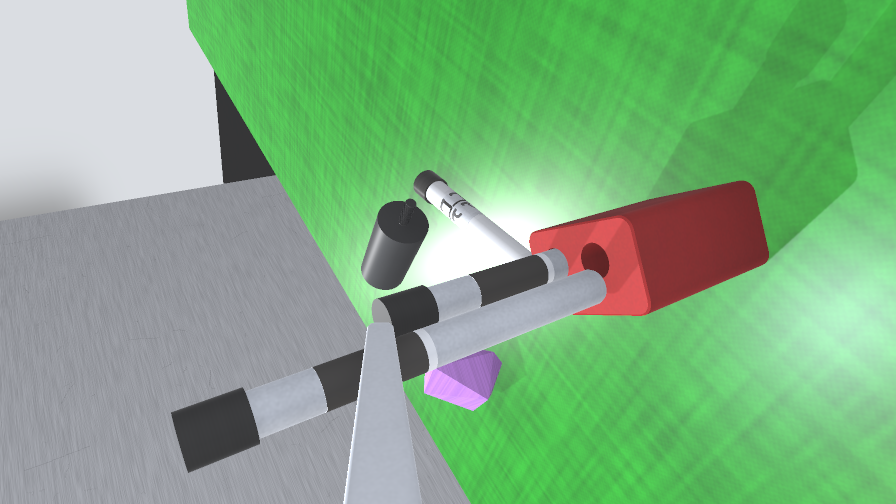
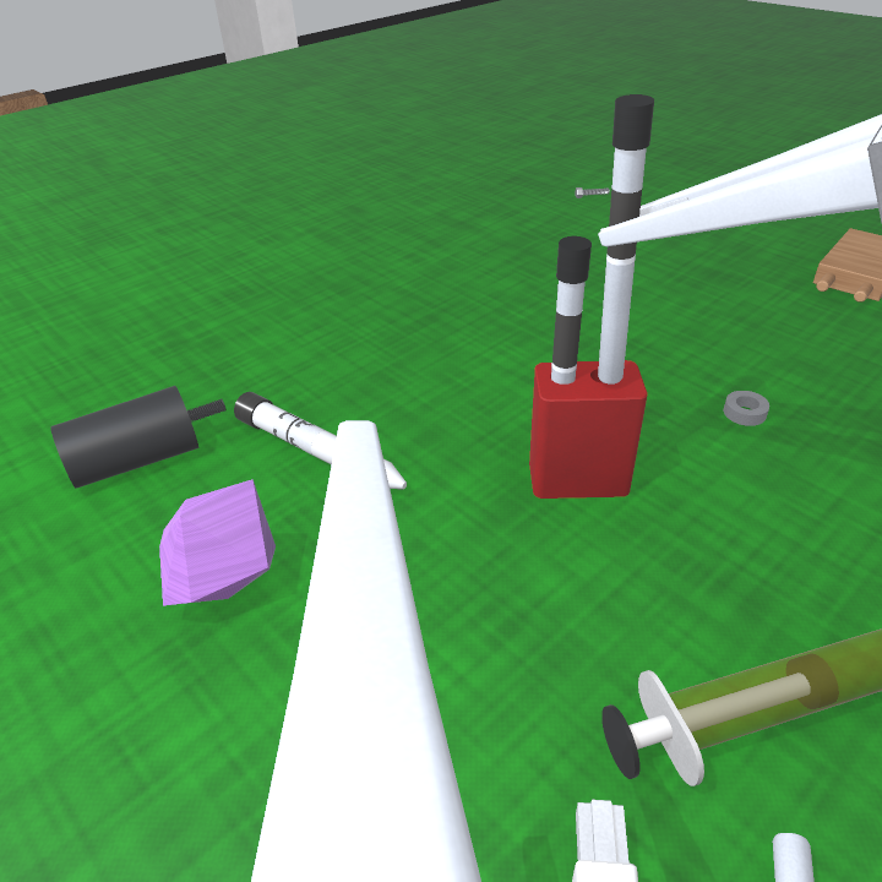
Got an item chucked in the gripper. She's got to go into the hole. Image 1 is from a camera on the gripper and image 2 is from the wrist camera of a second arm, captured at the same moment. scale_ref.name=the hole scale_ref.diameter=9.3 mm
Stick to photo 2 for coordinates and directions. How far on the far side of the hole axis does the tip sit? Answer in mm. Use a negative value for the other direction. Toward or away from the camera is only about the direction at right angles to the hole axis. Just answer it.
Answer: -5.0

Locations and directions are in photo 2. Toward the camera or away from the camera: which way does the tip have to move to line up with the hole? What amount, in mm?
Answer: 5.0 mm away

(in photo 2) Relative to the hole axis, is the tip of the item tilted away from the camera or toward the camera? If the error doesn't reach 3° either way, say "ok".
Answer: ok

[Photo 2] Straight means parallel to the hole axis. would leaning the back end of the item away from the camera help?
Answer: yes

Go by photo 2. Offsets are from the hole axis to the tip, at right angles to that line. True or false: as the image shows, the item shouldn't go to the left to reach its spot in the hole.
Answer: False

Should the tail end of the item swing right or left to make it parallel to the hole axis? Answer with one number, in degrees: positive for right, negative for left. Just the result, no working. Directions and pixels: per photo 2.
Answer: 2

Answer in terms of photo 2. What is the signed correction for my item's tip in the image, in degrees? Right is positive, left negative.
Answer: -2°
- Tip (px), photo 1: (594, 285)
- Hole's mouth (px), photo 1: (594, 261)
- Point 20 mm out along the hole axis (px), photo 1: (532, 281)
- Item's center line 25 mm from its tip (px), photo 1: (511, 317)
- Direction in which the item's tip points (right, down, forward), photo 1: [0.86, -0.25, 0.45]
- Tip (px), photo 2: (610, 377)
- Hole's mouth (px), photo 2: (603, 375)
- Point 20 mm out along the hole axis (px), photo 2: (609, 328)
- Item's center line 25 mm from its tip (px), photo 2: (615, 317)
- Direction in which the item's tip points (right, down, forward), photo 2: [0.08, 0.75, 0.66]
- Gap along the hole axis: 3.1 mm
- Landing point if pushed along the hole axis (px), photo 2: (609, 384)
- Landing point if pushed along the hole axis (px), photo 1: (603, 282)

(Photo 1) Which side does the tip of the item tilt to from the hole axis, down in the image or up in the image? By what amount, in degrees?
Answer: 1° up

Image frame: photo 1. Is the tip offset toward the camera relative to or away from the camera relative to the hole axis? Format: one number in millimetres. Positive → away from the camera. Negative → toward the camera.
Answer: -0.2
